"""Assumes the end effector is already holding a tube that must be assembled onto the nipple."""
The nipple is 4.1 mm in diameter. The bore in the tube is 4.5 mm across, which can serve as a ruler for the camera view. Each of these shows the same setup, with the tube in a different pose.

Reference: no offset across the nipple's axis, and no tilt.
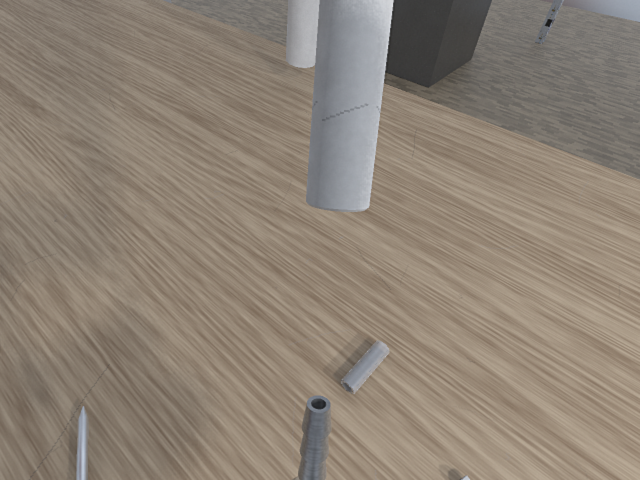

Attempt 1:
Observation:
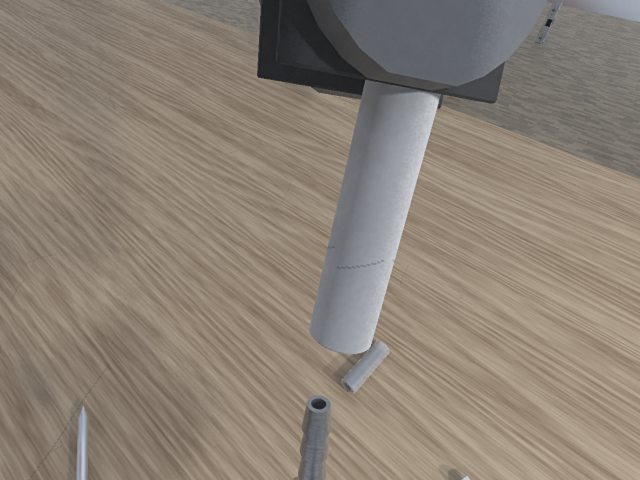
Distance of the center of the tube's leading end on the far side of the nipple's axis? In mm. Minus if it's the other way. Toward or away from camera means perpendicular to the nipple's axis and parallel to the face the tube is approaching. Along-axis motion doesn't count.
-3.9
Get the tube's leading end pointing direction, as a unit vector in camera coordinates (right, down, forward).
[-0.21, 0.95, 0.24]
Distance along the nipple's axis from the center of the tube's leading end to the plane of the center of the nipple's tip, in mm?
12.6 mm

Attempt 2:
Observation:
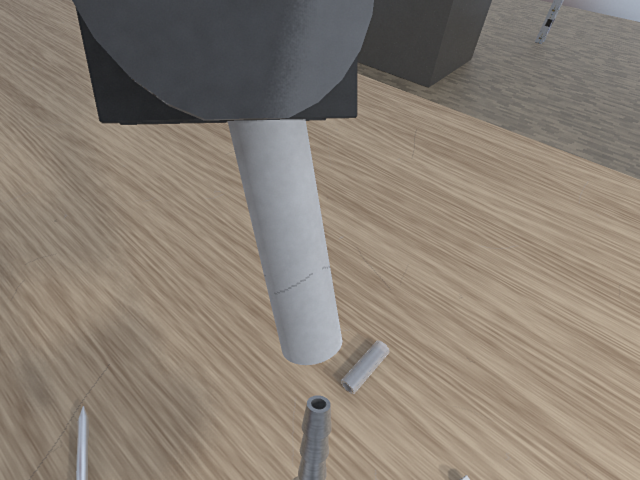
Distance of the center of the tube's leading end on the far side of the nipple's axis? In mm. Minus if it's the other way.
-2.9
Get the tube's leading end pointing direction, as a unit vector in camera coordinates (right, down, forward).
[0.16, 0.93, 0.33]
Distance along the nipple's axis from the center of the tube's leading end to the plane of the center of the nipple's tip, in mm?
10.4 mm

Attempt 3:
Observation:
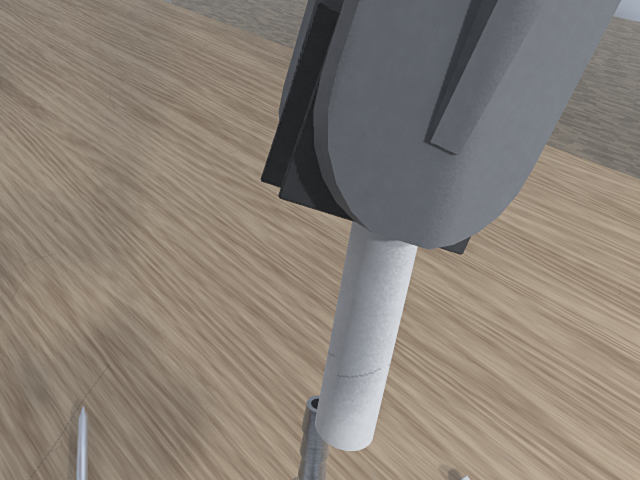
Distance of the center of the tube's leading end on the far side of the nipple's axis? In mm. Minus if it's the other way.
-4.1
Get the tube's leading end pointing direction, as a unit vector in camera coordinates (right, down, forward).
[-0.16, 0.96, 0.23]
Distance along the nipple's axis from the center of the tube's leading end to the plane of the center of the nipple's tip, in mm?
0.4 mm

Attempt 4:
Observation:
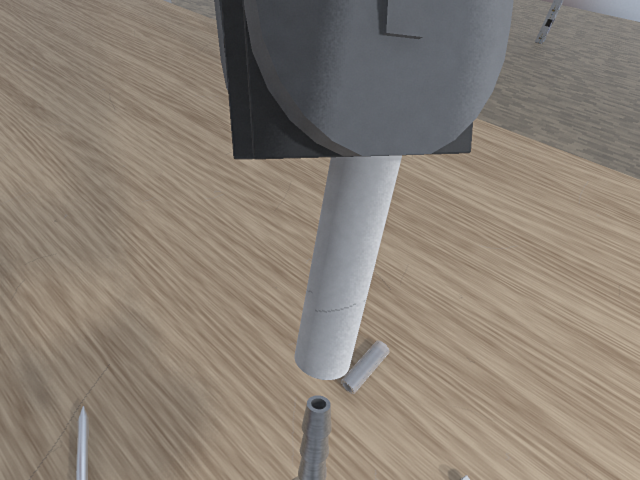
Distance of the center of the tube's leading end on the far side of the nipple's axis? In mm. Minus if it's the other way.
-0.1
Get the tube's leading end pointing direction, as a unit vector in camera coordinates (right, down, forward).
[-0.17, 0.93, 0.33]
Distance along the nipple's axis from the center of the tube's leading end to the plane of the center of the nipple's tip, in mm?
6.5 mm

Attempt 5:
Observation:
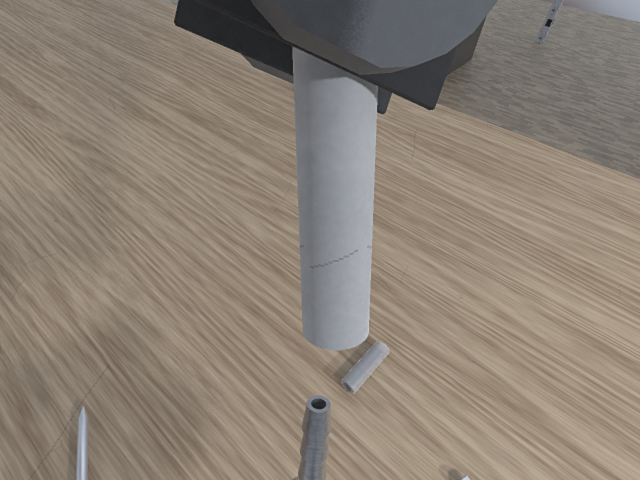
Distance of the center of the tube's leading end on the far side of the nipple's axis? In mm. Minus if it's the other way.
-5.1
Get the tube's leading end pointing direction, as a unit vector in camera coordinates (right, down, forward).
[0.01, 0.94, 0.33]
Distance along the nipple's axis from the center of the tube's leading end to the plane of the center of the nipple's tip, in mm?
13.9 mm

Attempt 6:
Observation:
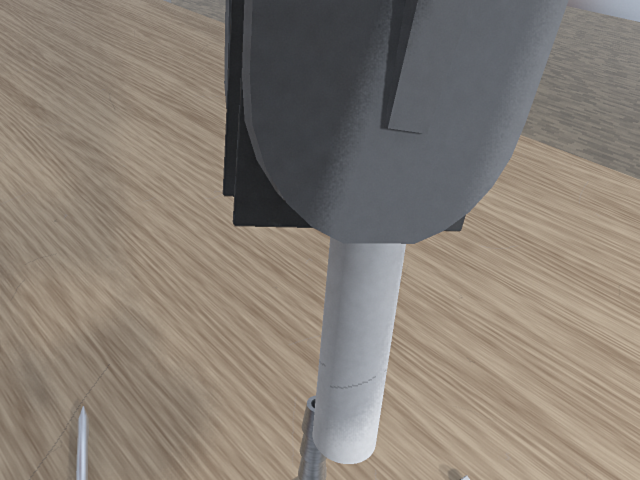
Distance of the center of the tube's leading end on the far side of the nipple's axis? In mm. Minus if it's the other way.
-6.6
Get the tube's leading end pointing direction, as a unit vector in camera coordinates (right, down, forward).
[-0.08, 0.96, 0.27]
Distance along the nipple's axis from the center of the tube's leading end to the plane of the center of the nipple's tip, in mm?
1.5 mm

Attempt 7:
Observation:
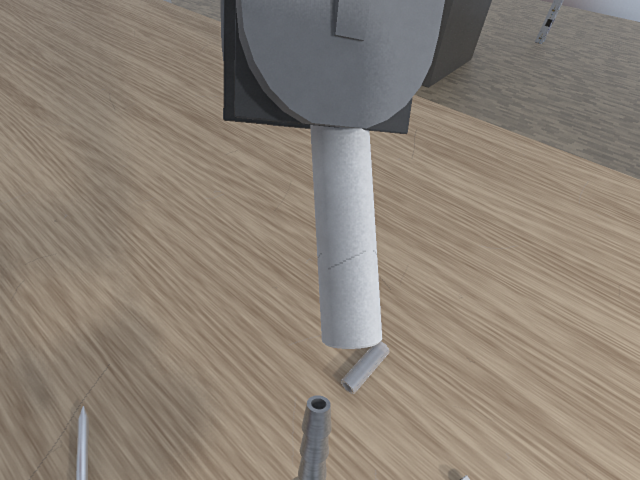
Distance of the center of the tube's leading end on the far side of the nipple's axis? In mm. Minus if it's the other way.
-1.9
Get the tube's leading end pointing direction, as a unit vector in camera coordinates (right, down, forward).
[0.05, 1.00, -0.05]
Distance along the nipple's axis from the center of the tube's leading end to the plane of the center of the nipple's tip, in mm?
11.1 mm
